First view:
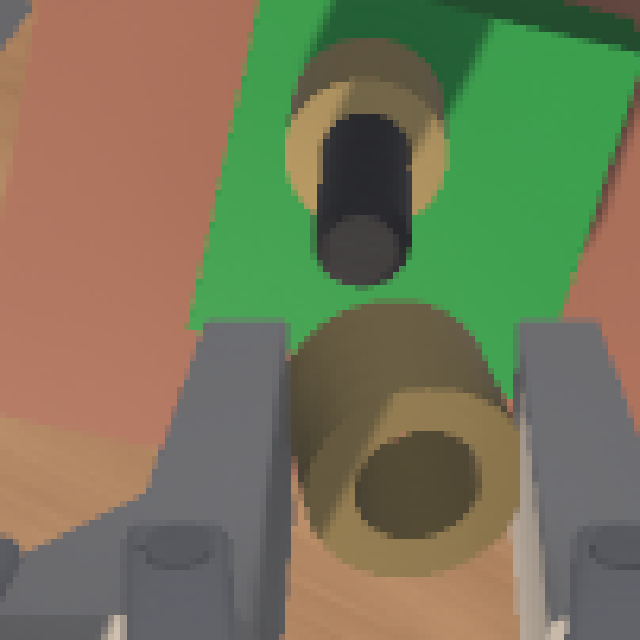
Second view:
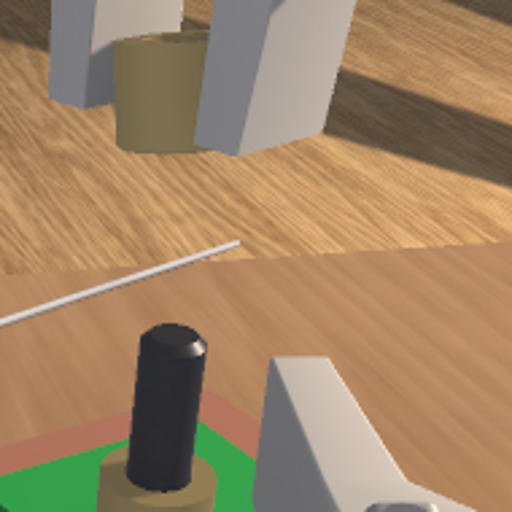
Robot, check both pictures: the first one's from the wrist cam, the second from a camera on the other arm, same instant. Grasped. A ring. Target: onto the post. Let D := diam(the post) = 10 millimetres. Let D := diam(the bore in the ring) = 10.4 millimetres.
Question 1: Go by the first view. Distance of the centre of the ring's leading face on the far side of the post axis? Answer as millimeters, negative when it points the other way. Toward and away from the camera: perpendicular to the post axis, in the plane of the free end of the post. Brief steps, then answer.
The first view: leading end at [383, 390], post at [361, 248]
The second view: leading end at [182, 143], post at [174, 334]
Let g be the gap along the axis, d the offset away from the first view's camera, and s the offset to the right in the first view
s ≈ 2.5 mm
In the first view it looks 12.2 mm out along the axis: 0.42 g + 0.91 d - 0.01 s = 12.2
In the second view it looks 26.5 mm out along the axis: 0.9 g + 0.35 d + 0.27 s = 26.5
Solving: g = 28.6 mm, d = 0.2 mm
Answer: 0.2
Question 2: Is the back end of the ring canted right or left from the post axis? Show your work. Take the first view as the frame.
Leading end at [383, 390]
10 mm back along its center line: [407, 454]
If it were straight, that would be at [382, 451]
The difference has a component of 24.4 px right
At about 12.25 px/mm, that's 24.4 / 12.25 = 2.0 mm
Its back end leans asin(2.0 / 10) = 12° that way, so its leading end points left
Answer: Right
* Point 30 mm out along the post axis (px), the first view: [354, 396]
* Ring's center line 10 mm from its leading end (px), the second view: [180, 70]
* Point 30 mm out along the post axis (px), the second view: [197, 139]
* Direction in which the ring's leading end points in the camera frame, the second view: [0.08, 0.95, 0.30]
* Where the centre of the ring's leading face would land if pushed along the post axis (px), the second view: [161, 328]
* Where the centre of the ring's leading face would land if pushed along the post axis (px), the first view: [386, 249]
